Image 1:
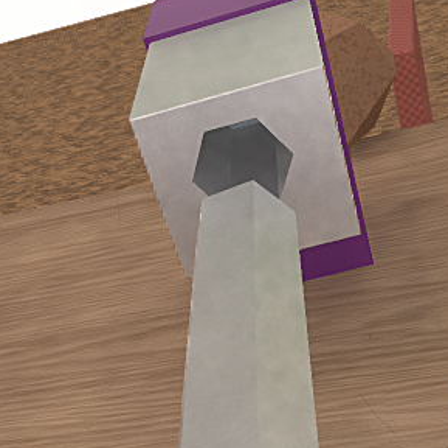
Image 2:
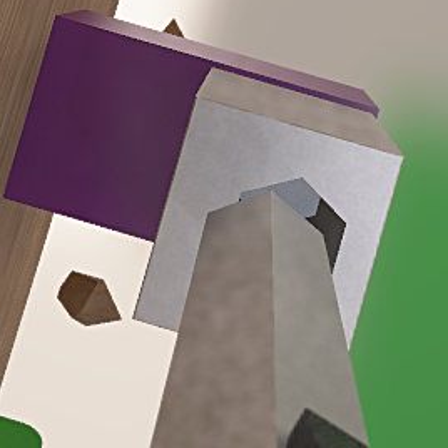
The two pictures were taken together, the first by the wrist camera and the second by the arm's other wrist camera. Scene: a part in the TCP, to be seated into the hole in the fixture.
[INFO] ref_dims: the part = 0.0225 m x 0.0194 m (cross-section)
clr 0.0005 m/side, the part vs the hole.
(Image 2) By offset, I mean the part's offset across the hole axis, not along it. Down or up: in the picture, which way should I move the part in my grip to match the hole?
down
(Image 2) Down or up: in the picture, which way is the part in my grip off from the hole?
up
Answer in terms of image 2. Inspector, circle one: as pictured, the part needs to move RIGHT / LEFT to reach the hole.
Right
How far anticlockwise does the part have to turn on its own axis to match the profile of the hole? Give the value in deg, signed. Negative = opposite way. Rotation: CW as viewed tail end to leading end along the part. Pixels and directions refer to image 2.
-6
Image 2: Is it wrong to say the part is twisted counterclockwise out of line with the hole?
No
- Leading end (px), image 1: (244,230)
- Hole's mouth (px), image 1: (242,167)
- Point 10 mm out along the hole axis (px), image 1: (242,186)
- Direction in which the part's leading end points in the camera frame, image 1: [0.00, -0.60, 0.80]
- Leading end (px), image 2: (259,257)
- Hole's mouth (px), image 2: (285,238)
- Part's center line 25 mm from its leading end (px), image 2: (257,305)
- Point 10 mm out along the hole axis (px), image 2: (286,253)
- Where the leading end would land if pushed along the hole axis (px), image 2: (259,226)
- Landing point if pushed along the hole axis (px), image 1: (244,189)
